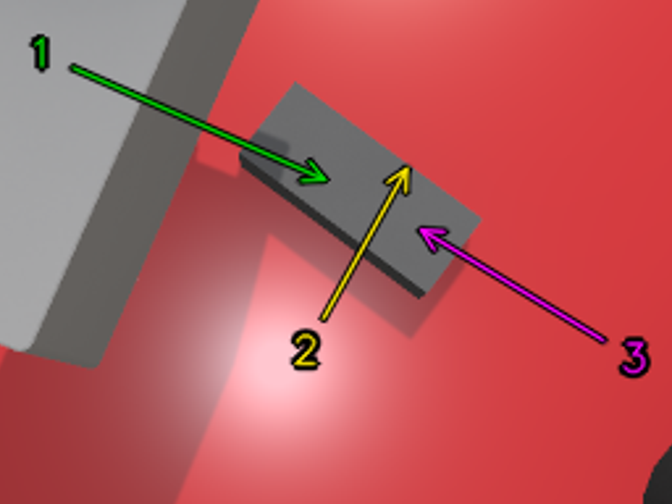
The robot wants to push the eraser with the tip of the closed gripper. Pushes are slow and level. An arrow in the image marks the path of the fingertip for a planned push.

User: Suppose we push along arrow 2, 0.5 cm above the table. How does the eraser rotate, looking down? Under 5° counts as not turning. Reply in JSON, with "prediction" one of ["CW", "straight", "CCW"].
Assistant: {"prediction": "CCW"}
